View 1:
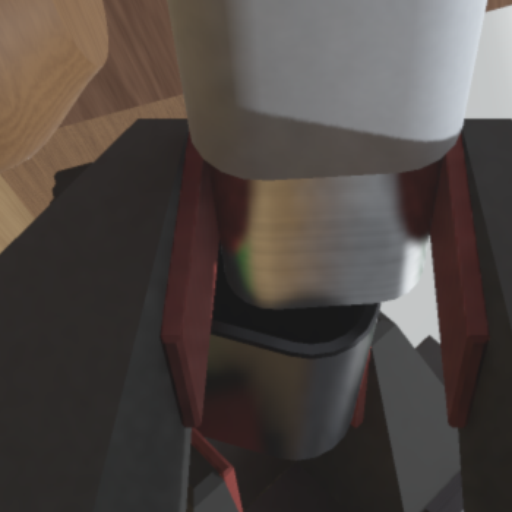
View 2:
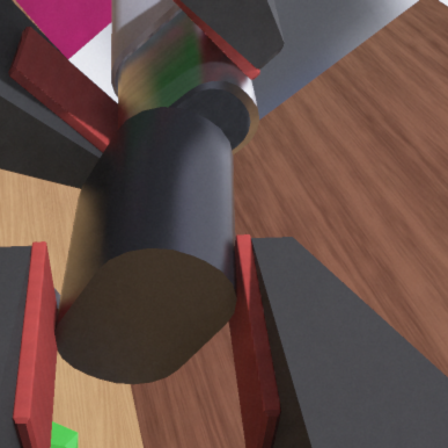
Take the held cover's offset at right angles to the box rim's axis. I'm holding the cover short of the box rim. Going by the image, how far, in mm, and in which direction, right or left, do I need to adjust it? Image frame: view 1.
6 mm, right

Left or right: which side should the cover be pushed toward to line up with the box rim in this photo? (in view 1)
right

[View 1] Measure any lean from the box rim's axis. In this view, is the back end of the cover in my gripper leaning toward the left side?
Yes

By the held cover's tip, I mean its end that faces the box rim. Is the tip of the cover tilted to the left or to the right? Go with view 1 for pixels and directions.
The tip is tilted to the right.

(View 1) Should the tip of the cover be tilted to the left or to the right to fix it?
The tip should be tilted to the left.

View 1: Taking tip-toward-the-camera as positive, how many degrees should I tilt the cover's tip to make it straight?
2 degrees

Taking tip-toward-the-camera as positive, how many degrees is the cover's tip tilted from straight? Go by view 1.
-2 degrees
